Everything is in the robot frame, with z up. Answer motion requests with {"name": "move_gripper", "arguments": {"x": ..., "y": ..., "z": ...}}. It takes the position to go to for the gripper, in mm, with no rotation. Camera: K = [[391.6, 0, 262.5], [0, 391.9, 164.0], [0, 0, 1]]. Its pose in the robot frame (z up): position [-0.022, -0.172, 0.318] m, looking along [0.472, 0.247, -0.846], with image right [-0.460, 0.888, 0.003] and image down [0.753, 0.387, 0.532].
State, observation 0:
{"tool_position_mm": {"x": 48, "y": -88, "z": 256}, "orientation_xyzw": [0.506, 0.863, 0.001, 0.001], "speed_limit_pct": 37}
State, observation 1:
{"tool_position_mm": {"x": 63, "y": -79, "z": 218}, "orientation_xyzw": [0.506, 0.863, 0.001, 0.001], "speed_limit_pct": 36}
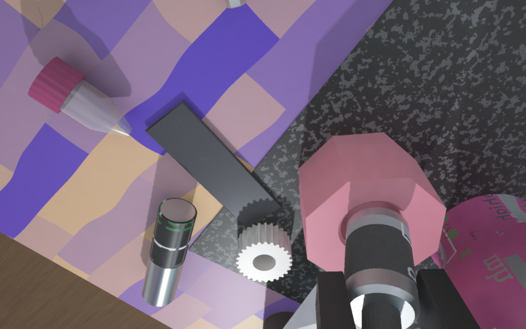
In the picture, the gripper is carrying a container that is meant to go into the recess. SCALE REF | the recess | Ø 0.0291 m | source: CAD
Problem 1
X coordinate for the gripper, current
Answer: 63 mm
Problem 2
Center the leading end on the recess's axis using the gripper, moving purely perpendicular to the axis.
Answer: {"name": "move_gripper", "arguments": {"x": 67, "y": -77, "z": 218}}
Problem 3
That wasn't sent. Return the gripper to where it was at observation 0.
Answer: {"name": "move_gripper", "arguments": {"x": 48, "y": -88, "z": 256}}
